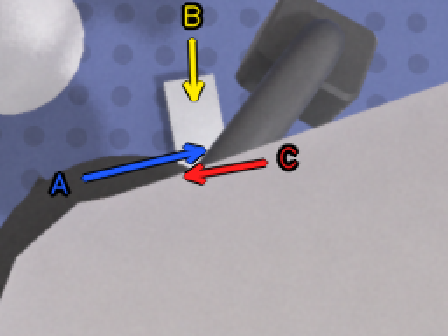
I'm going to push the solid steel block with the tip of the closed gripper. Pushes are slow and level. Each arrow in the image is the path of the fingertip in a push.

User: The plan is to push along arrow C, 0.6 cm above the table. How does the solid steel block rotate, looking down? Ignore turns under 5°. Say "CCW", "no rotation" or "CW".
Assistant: CW

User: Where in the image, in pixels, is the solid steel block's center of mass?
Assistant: [196, 126]

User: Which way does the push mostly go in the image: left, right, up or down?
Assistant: left
